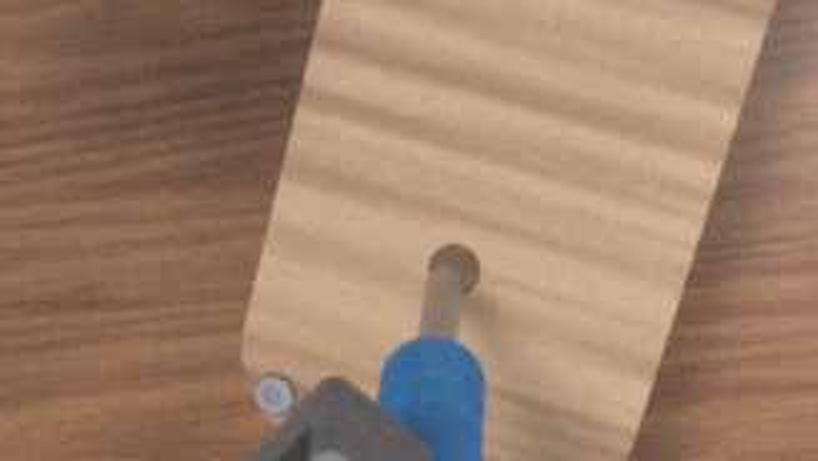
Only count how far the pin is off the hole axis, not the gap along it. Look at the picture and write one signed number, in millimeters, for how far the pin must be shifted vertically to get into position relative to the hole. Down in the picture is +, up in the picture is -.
+1.0 mm

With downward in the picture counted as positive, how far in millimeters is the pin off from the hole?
-1.0 mm

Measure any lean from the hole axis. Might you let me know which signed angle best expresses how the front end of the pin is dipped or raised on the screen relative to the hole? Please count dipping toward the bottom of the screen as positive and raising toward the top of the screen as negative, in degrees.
-7°

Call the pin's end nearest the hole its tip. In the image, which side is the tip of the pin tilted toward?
Left
